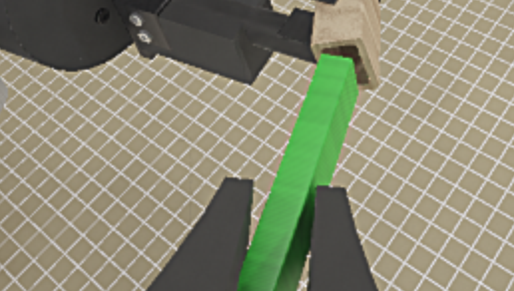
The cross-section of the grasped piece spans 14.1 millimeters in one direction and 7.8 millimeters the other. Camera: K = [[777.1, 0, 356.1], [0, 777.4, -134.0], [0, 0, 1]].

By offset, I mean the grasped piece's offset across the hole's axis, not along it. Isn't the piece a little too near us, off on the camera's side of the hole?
Yes

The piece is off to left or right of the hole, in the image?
Left

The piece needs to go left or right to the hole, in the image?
Right

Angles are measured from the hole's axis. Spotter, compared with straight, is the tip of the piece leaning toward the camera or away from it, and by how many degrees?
Toward the camera, 5°

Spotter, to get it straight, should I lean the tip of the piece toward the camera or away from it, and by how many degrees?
Away from the camera, 5°

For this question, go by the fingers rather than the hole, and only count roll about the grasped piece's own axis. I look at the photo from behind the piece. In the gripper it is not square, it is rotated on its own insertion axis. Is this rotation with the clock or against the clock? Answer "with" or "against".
against

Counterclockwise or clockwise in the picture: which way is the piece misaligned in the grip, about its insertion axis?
counterclockwise

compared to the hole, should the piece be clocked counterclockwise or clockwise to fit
counterclockwise

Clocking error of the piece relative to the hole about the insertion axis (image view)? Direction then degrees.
CW 8 deg

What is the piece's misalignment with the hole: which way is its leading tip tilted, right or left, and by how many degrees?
Right, 13 degrees

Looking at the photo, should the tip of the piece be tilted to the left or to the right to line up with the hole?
To the left.
